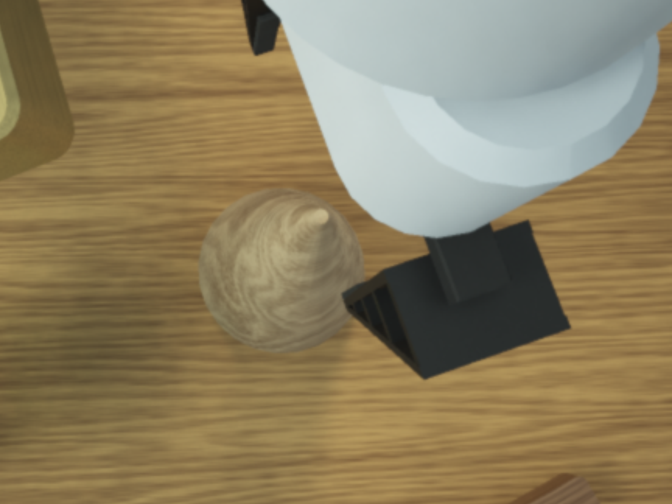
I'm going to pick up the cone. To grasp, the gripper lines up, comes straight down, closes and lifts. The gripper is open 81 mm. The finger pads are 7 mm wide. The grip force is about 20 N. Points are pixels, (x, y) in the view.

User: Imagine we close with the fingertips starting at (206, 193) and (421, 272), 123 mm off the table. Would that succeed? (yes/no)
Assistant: yes
